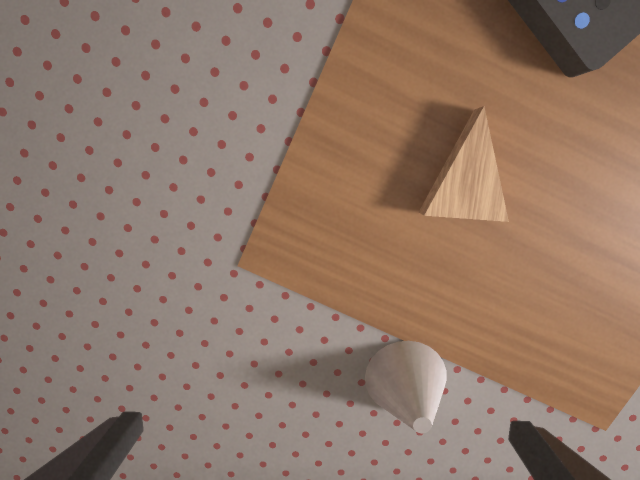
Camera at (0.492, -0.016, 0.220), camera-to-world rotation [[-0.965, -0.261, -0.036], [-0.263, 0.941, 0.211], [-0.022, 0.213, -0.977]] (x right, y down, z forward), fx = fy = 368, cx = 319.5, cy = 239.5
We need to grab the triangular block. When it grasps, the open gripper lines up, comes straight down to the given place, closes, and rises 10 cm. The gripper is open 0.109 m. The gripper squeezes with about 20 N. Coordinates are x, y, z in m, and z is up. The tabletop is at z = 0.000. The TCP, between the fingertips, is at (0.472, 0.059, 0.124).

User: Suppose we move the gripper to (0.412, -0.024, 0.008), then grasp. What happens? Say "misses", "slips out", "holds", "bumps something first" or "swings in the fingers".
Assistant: holds

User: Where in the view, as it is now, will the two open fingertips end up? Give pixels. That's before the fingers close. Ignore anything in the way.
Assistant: (371, 181) and (565, 183)

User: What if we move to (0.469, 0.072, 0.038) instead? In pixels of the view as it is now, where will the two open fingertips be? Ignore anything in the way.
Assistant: (224, 330) and (427, 334)

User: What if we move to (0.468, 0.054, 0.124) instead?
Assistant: (158, 408) and (527, 417)

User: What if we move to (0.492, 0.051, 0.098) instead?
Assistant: (129, 340) and (430, 346)

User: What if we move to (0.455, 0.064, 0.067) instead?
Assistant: (239, 351) and (479, 355)
